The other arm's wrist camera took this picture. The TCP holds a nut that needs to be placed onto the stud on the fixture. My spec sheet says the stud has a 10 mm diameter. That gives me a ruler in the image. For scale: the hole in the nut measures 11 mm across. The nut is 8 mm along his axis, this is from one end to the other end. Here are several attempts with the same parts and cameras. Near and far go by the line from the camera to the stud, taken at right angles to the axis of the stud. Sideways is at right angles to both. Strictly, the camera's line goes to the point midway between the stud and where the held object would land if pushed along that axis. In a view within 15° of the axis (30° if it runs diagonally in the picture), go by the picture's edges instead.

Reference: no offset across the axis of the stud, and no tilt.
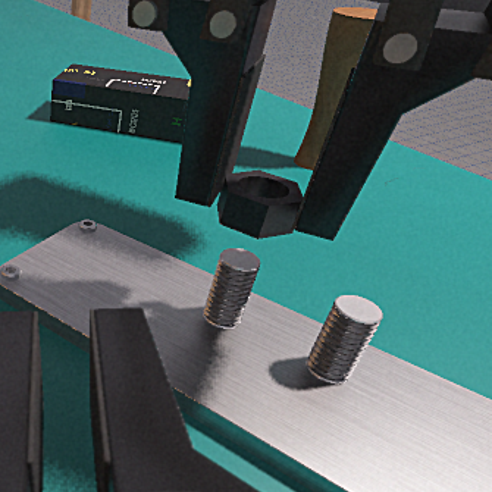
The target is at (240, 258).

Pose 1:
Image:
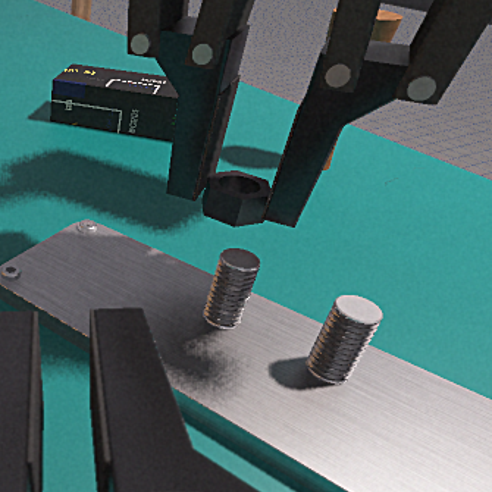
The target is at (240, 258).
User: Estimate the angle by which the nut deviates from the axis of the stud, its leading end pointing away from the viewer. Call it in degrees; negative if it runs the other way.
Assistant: 0

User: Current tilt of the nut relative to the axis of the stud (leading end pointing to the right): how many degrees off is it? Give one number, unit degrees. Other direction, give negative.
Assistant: 0

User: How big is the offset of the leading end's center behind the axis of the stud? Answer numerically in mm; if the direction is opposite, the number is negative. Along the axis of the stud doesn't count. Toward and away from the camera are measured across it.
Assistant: 23.1
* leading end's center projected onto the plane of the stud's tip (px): (231, 212)

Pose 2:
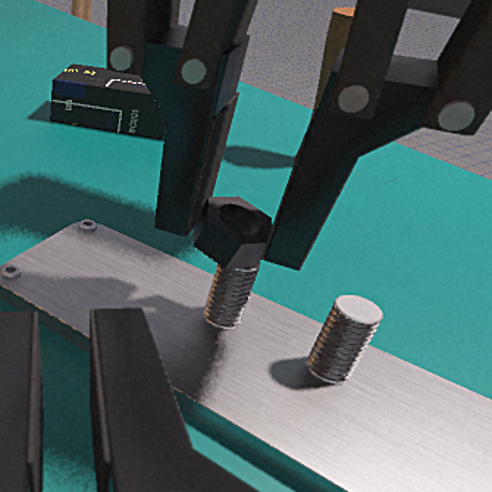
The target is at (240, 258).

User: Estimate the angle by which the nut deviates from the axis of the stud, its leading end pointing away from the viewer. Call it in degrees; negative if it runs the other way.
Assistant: 6

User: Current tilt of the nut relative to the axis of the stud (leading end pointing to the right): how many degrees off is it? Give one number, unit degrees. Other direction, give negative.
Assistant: -14

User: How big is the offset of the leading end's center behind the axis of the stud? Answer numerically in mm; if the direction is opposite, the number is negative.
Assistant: 0.1
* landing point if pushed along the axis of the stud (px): (221, 252)

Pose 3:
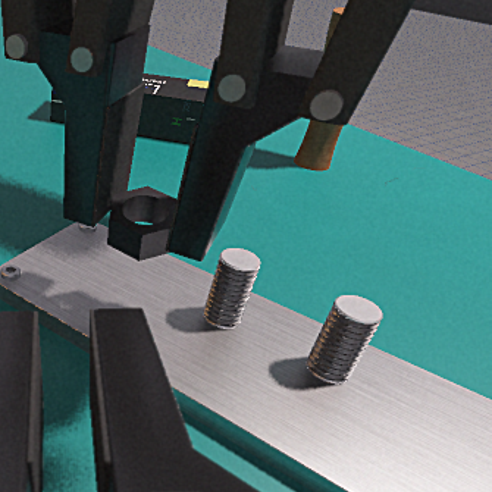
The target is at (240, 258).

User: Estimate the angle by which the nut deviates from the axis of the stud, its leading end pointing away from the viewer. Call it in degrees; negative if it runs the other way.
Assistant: 11

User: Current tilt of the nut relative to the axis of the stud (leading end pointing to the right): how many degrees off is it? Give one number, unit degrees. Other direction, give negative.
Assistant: 1
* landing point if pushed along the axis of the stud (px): (139, 247)
